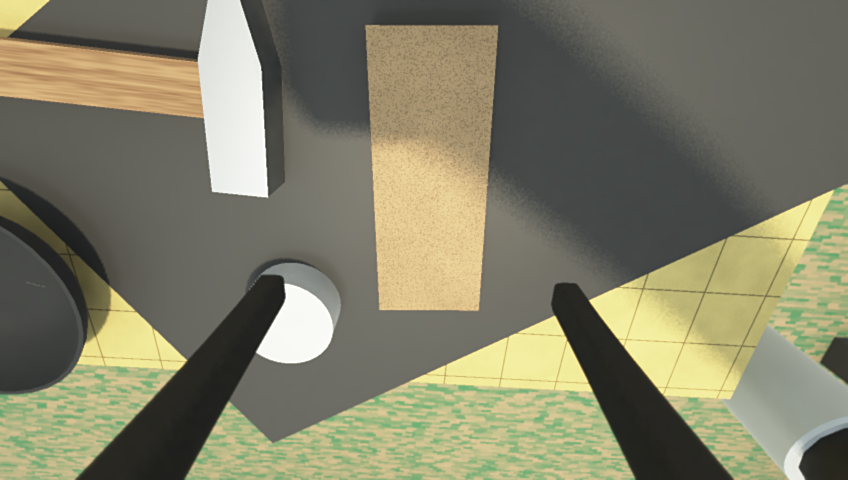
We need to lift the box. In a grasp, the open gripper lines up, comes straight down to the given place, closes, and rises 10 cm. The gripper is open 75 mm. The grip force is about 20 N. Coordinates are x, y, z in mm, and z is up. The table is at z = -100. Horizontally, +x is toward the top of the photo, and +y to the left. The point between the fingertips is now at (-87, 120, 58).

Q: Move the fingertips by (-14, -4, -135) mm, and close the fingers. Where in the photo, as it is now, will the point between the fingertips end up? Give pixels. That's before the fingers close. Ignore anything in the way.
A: (429, 192)

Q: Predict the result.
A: The fingers miss it, and close on air.
